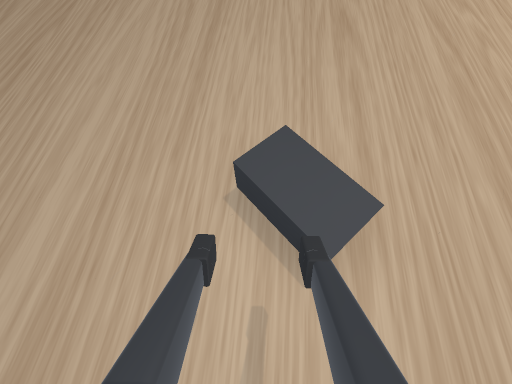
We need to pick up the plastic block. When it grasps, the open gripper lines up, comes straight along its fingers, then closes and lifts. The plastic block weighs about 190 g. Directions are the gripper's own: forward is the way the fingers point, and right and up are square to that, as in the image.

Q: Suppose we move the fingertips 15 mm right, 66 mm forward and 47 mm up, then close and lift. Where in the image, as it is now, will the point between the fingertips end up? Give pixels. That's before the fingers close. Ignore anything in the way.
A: (282, 126)

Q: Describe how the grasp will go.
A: The fingers miss it, and close on air.

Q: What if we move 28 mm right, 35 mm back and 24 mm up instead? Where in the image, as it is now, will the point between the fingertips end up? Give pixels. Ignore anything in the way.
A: (351, 254)

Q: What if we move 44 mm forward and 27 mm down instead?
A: (257, 242)

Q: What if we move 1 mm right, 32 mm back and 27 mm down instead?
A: (259, 355)

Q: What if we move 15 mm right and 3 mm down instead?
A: (288, 253)
